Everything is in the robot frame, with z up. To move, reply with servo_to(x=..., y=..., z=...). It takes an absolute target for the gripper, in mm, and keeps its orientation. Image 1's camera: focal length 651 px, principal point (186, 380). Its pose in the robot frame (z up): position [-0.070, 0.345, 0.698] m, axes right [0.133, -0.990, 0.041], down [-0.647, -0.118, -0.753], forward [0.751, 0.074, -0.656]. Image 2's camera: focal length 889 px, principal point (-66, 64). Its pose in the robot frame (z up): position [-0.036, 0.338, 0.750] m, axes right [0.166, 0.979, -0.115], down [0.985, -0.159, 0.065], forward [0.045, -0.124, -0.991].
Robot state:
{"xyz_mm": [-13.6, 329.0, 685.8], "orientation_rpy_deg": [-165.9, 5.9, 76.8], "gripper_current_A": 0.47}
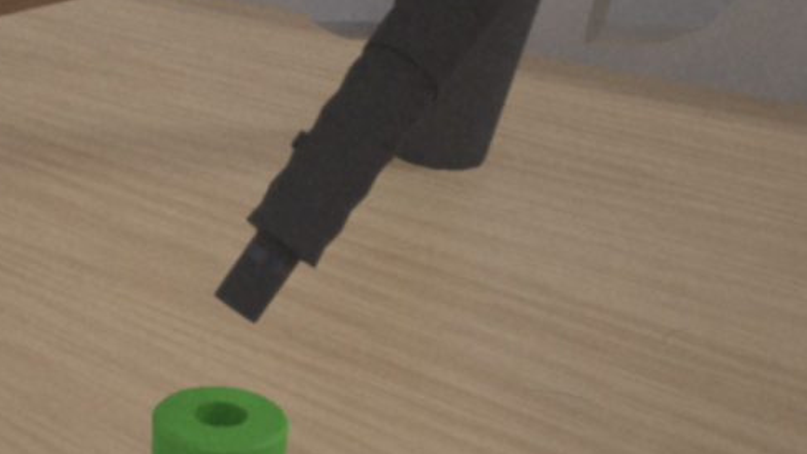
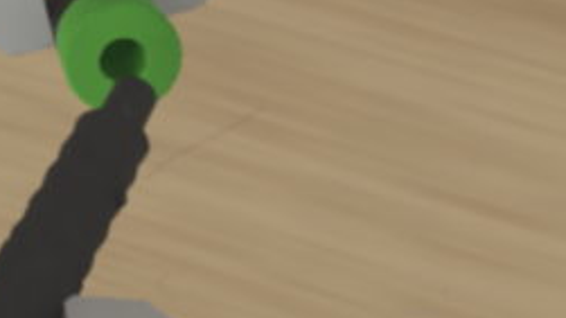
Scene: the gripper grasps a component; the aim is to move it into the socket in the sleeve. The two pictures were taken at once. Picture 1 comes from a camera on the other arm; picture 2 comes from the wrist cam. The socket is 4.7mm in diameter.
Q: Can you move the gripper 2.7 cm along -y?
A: servo_to(x=-13.6, y=302.0, z=685.8)
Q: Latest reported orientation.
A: [-165.9, 5.9, 76.8]
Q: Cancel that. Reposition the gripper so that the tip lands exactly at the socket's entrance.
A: servo_to(x=-16.0, y=329.2, z=676.4)
